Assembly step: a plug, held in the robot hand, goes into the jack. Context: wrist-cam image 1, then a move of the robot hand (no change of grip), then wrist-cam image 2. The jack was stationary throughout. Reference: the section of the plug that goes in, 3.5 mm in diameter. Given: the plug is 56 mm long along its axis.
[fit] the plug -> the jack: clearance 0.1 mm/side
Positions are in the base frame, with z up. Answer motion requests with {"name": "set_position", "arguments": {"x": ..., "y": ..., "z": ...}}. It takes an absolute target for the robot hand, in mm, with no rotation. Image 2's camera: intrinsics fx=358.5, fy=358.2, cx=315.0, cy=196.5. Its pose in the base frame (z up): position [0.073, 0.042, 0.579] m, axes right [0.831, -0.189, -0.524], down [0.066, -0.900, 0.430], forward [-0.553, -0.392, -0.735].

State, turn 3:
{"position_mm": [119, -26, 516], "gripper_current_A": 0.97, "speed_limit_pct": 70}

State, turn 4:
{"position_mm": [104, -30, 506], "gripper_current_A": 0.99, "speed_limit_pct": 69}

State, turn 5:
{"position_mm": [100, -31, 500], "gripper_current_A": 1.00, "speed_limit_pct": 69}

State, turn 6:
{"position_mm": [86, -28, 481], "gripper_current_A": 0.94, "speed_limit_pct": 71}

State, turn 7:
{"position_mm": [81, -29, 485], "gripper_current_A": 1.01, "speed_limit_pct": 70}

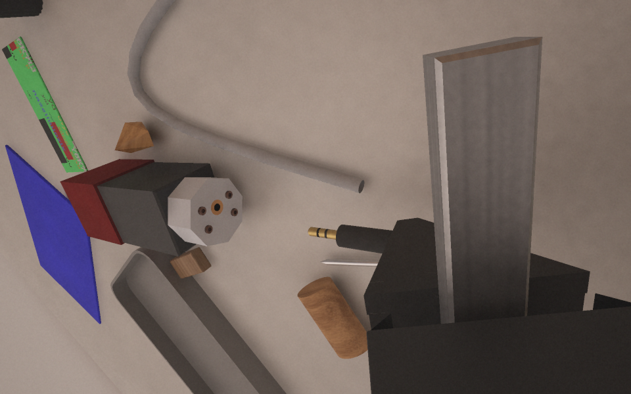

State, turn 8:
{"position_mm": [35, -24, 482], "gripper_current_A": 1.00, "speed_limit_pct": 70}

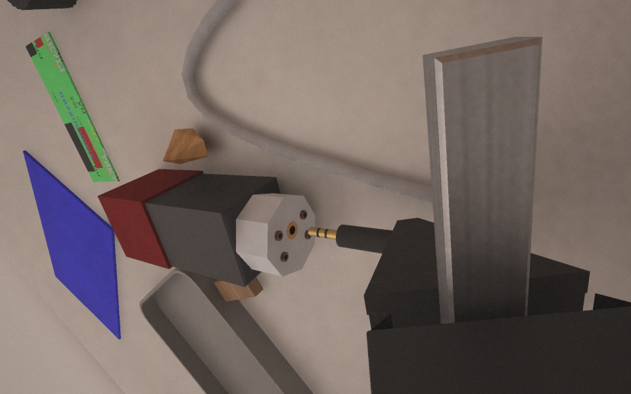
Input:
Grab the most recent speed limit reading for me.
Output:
70%
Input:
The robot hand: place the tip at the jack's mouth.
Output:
{"name": "set_position", "arguments": {"x": 24, "y": -27, "z": 479}}
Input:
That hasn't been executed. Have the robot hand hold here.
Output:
{"name": "set_position", "arguments": {"x": 35, "y": -24, "z": 482}}
